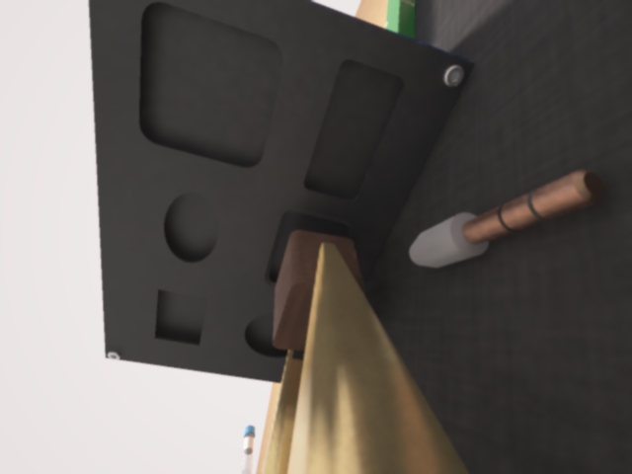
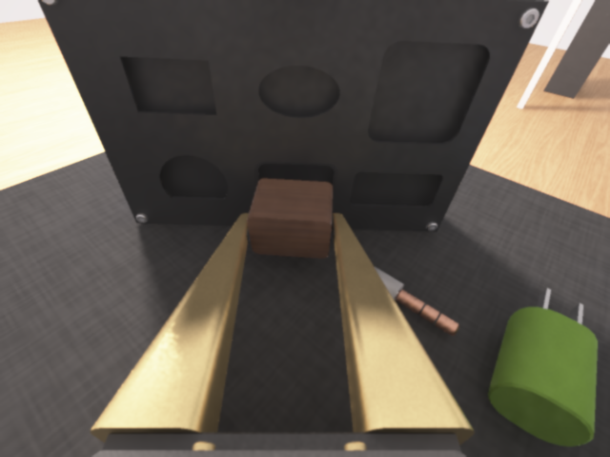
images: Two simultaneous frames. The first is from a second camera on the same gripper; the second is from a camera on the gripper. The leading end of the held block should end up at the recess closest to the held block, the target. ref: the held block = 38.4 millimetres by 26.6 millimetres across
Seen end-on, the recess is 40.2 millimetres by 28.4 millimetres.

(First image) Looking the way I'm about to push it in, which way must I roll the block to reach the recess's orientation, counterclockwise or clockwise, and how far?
Clockwise, 2°.

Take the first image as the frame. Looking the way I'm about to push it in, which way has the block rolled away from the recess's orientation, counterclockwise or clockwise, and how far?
Counterclockwise, 2°.

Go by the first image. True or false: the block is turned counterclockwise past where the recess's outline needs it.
True

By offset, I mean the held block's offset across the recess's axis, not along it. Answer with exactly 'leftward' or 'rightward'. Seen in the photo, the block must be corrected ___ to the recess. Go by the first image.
leftward

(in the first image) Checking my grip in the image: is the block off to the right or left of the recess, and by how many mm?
Right, 2 mm

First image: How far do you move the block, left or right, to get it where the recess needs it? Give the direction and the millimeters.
2 mm left

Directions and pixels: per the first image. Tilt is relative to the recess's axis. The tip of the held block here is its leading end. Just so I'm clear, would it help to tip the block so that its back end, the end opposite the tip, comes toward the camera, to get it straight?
Yes

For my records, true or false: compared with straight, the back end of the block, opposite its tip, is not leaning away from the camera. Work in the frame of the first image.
False
